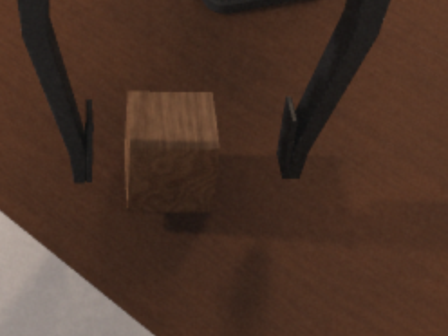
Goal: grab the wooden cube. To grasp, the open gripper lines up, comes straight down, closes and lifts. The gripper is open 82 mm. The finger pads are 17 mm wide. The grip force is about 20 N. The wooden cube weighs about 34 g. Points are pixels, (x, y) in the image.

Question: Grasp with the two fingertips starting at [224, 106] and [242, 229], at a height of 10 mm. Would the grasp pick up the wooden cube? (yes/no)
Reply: no
